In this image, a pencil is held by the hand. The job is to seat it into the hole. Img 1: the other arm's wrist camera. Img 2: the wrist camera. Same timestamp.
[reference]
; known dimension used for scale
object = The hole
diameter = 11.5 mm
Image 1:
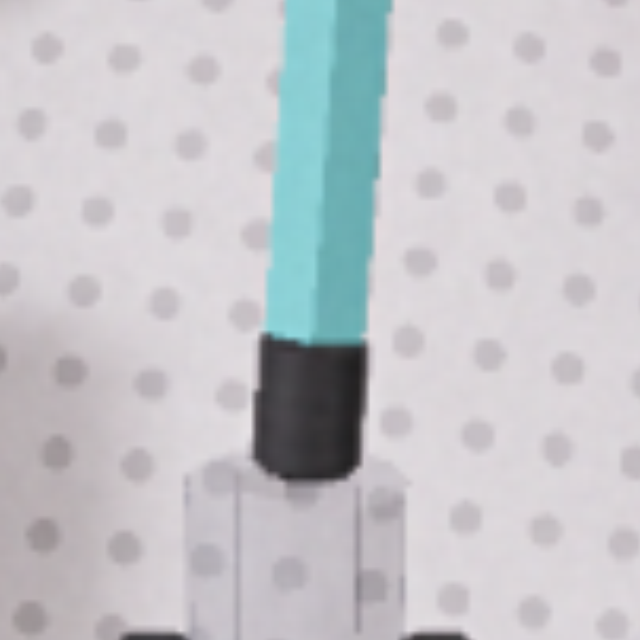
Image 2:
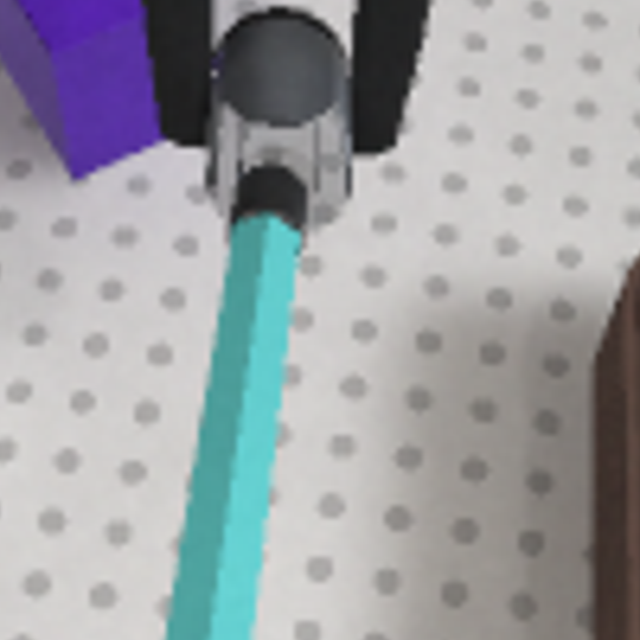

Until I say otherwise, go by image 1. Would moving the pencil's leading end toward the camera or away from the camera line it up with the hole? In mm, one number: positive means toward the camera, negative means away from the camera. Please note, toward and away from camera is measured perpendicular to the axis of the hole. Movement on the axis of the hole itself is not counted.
+1
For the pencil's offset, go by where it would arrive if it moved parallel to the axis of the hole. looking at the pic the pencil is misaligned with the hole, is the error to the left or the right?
to the right
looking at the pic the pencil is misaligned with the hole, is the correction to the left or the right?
to the left
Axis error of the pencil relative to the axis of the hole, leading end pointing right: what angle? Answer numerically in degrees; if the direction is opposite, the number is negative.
-4
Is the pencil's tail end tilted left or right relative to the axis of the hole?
right
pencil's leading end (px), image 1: [305, 470]
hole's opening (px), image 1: [295, 479]
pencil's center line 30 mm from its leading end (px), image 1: [329, 142]
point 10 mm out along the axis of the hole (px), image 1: [295, 372]
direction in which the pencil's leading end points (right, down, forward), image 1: [-0.06, 0.92, 0.38]
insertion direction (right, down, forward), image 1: [0.01, 0.92, 0.38]
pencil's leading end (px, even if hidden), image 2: [272, 190]
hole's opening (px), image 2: [279, 181]
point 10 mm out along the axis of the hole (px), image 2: [278, 221]
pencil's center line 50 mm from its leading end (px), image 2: [238, 428]
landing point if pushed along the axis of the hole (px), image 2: [272, 188]
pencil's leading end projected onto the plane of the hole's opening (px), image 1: [305, 474]
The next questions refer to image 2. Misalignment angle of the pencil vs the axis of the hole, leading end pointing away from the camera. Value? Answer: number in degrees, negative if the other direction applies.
0
